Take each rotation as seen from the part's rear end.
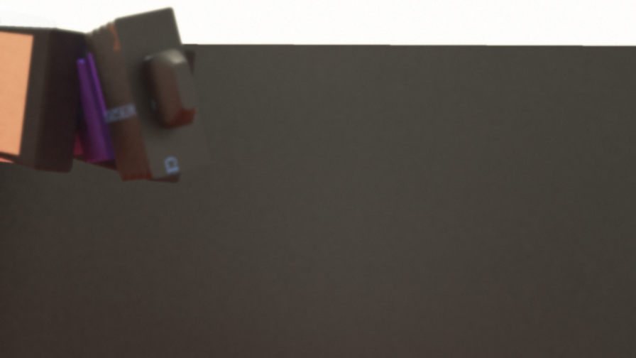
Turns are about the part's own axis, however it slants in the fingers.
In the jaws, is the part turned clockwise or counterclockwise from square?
clockwise
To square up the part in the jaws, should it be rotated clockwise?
no
